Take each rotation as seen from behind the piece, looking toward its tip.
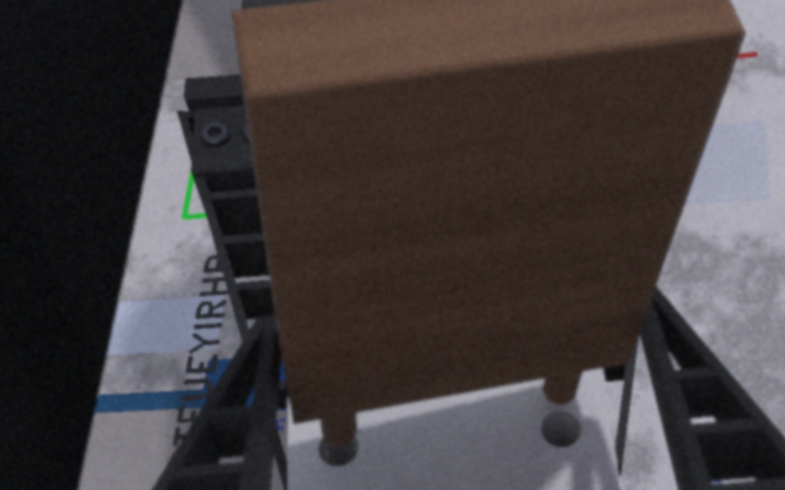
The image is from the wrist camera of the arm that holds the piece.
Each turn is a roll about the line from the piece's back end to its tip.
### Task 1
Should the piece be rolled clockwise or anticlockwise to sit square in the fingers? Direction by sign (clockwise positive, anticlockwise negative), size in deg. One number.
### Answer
8.9
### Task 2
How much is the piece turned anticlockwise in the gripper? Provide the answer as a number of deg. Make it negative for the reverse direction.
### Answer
8.9
